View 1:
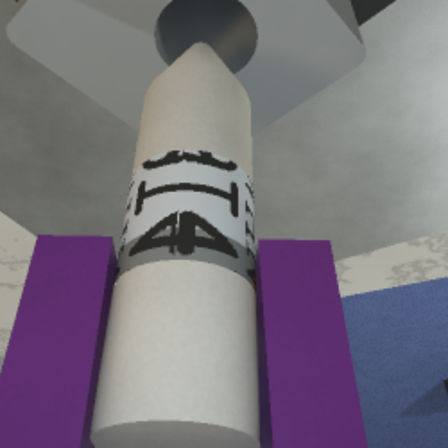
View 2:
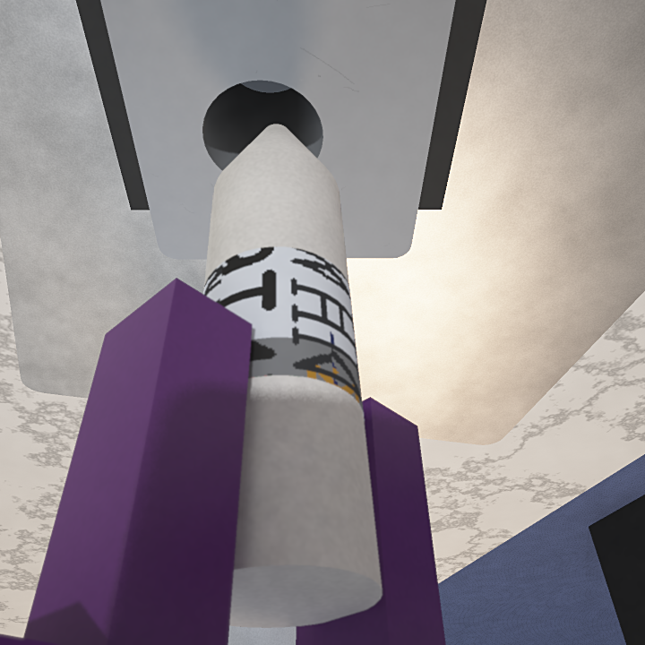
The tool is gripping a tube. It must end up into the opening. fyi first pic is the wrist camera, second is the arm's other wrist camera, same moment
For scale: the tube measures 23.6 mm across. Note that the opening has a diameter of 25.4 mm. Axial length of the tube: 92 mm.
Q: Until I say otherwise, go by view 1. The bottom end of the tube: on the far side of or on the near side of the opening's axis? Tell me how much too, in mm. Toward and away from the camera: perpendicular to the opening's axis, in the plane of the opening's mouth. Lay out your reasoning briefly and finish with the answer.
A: View 1: tip at (201, 52), opening at (206, 39)
View 2: tip at (276, 136), opening at (263, 137)
Let g be the gap along the axis, d the offset away from view 1's camera, and s the offset to the right in view 1
s ≈ -1.2 mm
In view 1 it looks 3.3 mm out along the axis: 0.55 g + 0.84 d + 0.01 s = 3.3
In view 2 it looks -0.4 mm out along the axis: 0.54 g - 0.64 d - 0.54 s = -0.4
Solving: g = 1.5 mm, d = 2.9 mm
Final answer: far side, 2.9 mm

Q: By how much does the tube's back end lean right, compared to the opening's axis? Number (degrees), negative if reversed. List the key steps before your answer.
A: Tip at (201, 52)
50 mm back along its center line: (190, 210)
If it were straight, that would be at (197, 210)
The difference has a component of 6.6 px left
At about 5.31 px/mm, that's 6.6 / 5.31 = 1.2 mm
Its back end leans asin(1.2 / 50) = 1° that way, so its tip points right
Final answer: -1

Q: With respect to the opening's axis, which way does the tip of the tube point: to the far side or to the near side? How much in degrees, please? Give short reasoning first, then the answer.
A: If it were straight, the tube would be seen about 35° from end-on
It's seen about 35° from end-on
Its back end leans 35 - 35 = 0°
Final answer: 0 degrees
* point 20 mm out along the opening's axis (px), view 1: (205, 91)
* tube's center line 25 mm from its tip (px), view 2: (277, 215)
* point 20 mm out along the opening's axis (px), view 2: (260, 196)
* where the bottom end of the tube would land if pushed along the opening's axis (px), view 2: (276, 132)
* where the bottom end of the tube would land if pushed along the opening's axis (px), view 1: (201, 49)
